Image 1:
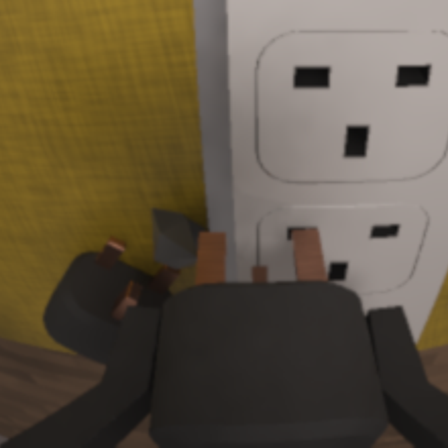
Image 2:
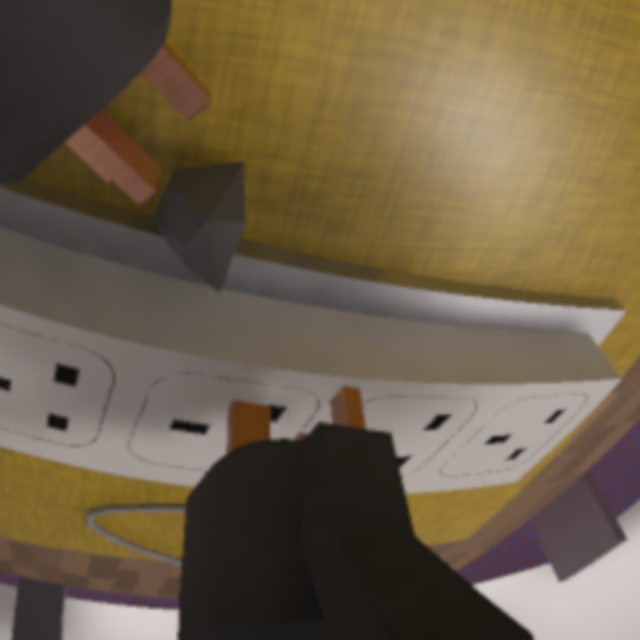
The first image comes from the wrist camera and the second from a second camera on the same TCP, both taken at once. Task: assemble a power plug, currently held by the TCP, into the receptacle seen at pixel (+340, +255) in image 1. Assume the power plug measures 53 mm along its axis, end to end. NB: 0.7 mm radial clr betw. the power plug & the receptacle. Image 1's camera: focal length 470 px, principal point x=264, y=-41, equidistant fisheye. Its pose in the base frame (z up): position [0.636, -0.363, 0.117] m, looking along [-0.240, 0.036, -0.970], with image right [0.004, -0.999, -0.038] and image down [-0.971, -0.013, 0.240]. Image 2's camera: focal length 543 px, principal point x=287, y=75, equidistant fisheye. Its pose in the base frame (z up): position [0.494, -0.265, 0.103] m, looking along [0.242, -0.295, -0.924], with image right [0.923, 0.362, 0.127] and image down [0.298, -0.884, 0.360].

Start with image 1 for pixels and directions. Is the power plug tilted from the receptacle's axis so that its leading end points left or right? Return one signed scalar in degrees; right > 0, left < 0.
-4
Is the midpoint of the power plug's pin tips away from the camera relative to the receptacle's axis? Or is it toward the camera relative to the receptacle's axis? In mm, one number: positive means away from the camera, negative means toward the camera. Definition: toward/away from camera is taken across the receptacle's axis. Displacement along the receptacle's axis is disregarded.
-8.6
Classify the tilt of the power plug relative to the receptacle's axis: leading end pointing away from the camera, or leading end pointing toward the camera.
toward
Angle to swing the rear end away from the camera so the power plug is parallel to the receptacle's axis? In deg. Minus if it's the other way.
-4
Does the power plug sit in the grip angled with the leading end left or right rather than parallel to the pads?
left
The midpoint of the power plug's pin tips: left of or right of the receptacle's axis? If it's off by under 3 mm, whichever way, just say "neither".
left
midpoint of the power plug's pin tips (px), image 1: x=259, y=257
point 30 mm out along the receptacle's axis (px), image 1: x=350, y=345
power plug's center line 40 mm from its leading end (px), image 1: x=266, y=399
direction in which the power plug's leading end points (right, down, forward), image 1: [-0.04, -0.30, 0.95]
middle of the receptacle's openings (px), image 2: x=219, y=431
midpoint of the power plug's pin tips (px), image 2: x=282, y=411
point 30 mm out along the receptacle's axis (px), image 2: x=226, y=540
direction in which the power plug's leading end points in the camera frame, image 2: [-0.04, -0.41, 0.91]
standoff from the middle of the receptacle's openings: 6.6 mm
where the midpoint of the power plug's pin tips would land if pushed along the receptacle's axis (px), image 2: x=278, y=387
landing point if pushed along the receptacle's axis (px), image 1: x=260, y=239
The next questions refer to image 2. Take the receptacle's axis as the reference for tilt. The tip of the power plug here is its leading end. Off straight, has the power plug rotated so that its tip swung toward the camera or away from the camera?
Toward the camera
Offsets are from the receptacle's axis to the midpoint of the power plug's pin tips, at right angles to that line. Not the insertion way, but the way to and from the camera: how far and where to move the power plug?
17.6 mm farther from the camera
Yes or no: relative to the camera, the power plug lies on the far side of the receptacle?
No
